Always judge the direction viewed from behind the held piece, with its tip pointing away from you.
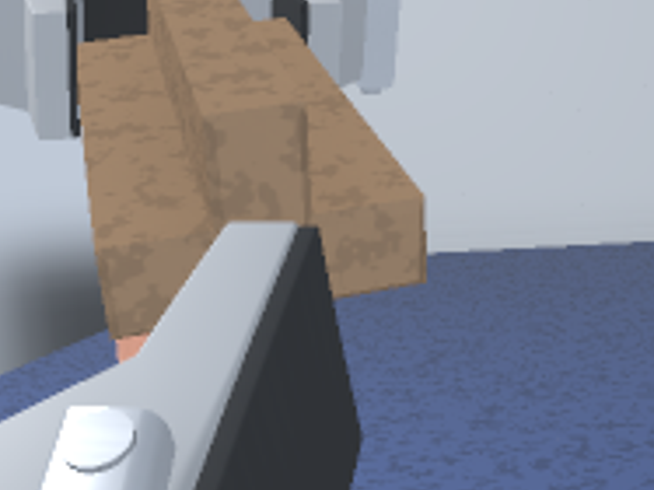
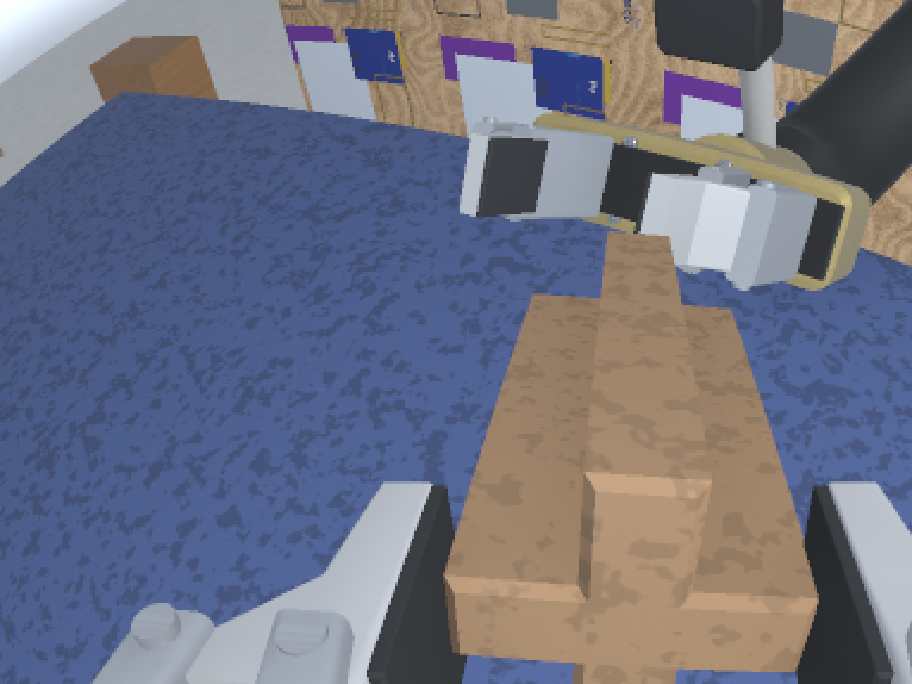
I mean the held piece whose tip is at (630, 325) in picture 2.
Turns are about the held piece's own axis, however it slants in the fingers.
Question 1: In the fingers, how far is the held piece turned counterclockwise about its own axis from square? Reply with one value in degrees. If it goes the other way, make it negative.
-5
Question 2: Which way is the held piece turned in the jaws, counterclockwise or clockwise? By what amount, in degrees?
clockwise, 5 degrees
